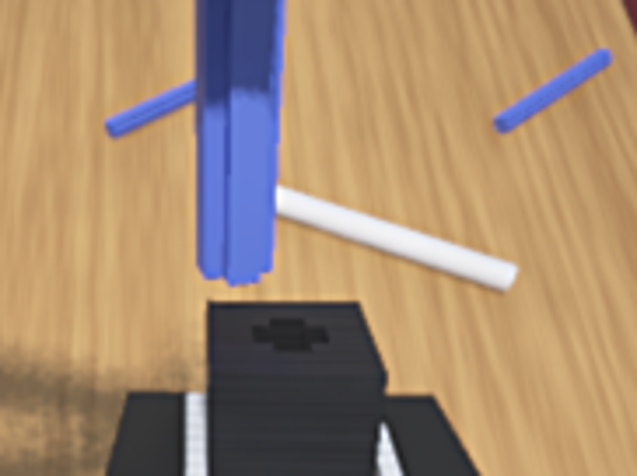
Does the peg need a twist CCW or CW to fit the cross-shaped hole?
It needs a 15° twist CW.

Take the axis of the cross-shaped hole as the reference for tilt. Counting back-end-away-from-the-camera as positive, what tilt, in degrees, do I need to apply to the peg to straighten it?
6 degrees

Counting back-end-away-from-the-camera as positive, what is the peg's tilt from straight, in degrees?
-6 degrees

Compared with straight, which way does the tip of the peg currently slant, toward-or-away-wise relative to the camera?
Away from the camera

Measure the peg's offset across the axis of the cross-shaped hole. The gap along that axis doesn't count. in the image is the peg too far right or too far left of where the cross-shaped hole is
too far left

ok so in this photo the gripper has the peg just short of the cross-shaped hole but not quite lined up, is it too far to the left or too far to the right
too far to the left

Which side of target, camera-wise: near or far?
Far.

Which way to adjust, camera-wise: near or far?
Near.
